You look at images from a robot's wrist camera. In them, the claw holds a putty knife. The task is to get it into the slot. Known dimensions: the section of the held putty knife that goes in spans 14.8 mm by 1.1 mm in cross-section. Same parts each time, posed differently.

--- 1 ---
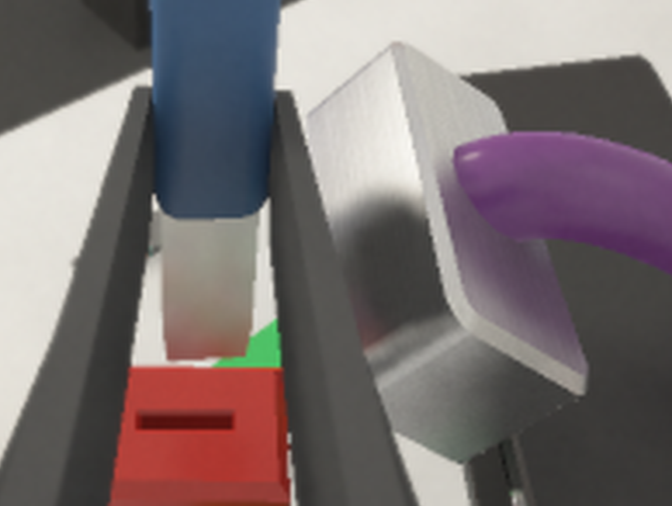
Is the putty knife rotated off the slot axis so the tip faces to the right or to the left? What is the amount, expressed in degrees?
3 degrees left
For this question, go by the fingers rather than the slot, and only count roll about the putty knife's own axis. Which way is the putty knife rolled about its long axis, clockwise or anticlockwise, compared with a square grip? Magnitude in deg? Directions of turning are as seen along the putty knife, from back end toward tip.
5 degrees anticlockwise
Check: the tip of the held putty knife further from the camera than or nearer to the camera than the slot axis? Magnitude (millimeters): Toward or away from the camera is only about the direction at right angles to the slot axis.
3 mm further
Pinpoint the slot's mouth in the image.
[185, 420]
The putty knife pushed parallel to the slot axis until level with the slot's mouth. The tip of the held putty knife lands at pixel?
[208, 399]

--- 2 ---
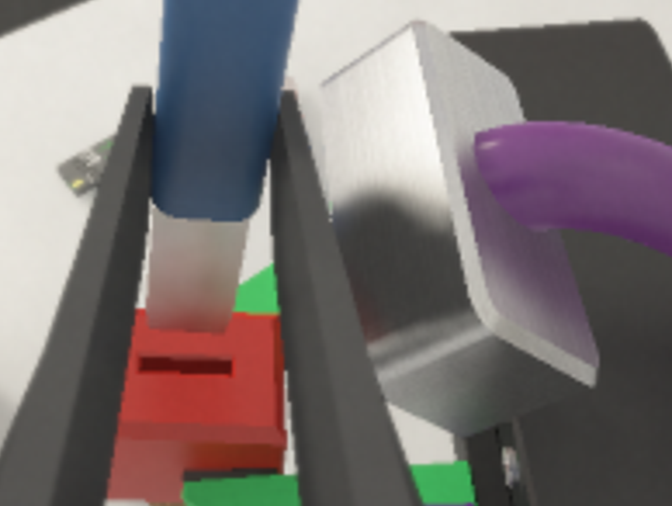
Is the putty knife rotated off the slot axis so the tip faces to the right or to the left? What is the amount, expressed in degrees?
4 degrees left
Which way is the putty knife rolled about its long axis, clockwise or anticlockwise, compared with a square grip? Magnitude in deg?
0 degrees
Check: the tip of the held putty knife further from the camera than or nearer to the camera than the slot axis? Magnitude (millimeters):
2 mm further
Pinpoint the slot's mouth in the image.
[185, 364]
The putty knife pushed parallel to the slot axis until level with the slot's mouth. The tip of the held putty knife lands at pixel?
[186, 352]

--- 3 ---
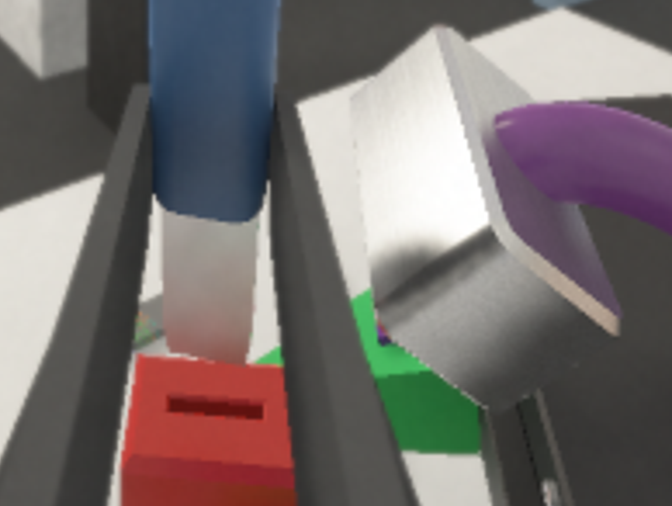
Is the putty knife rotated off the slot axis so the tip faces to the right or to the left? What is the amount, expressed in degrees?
0 degrees
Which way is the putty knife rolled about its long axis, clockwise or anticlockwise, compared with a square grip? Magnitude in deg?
9 degrees clockwise
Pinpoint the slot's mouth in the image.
[216, 406]
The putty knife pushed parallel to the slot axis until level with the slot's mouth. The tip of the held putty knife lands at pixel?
[205, 406]

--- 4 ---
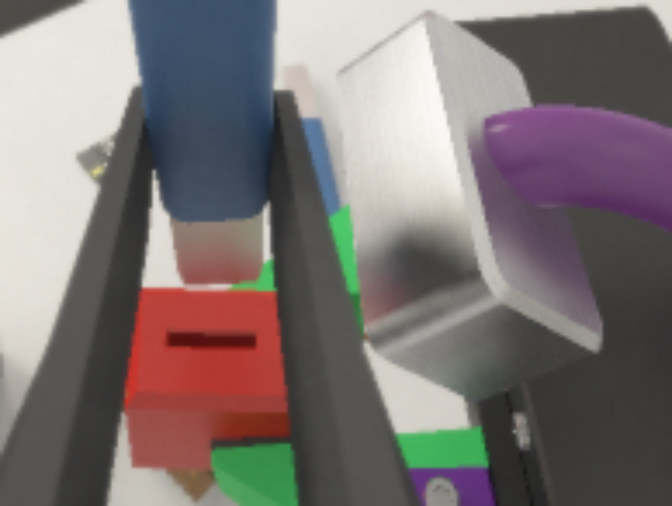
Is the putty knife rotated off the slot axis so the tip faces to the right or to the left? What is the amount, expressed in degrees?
2 degrees right
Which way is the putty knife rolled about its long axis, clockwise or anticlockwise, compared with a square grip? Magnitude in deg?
4 degrees anticlockwise
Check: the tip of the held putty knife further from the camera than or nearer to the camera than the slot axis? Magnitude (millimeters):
4 mm further
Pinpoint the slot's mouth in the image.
[211, 339]
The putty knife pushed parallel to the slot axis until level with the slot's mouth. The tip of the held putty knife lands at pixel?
[220, 319]

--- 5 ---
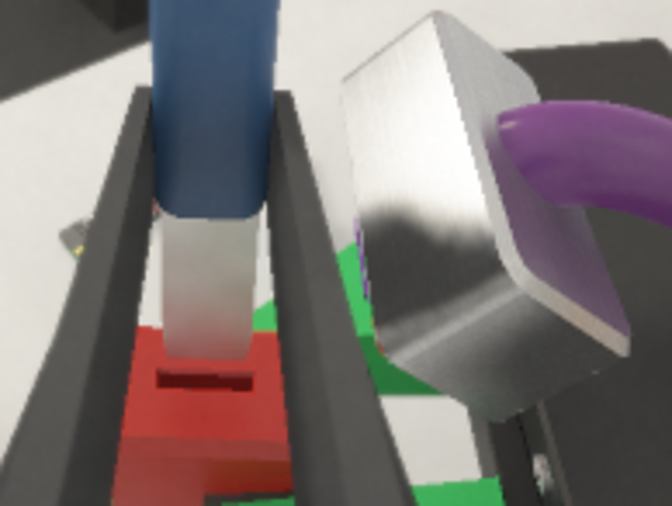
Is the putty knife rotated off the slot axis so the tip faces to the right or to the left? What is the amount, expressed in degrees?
0 degrees
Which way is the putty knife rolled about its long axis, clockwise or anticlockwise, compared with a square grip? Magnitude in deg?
0 degrees
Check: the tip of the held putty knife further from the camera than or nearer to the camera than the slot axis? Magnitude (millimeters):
0 mm
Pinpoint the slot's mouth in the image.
[206, 380]
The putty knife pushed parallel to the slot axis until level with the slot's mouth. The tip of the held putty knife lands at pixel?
[206, 380]

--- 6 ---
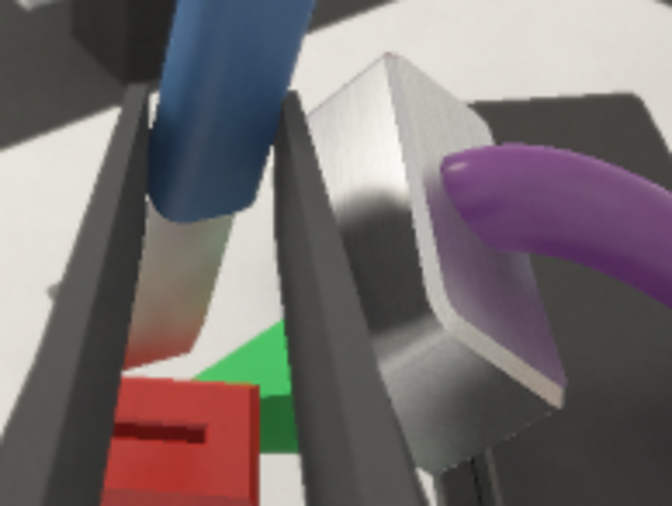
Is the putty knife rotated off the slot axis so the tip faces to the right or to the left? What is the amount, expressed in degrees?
9 degrees left
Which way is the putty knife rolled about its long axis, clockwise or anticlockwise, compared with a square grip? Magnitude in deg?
22 degrees anticlockwise
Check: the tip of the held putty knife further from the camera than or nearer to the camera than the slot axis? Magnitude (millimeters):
4 mm further
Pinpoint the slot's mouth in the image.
[157, 430]
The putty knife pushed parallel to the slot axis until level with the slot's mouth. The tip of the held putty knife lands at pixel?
[154, 408]
